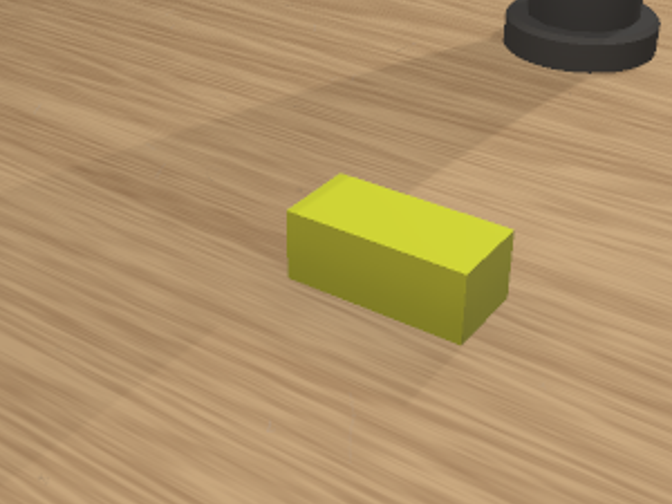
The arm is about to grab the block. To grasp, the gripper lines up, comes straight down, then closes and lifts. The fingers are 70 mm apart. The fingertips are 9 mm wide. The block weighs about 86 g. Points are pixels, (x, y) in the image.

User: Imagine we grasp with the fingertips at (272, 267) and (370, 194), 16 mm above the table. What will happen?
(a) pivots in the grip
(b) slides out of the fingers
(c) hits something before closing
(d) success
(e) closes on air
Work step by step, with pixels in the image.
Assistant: Way in: clear.
The fingers overlap it by 16 mm from their tips.
Width at the pads: 37 mm
Once gripped, the pads press on it head-on.
Weight: about 86 g
Center of mass: (397, 254), 35 mm horizontally from the middle of where it's gripped
The pads can hold that.
Answer: d
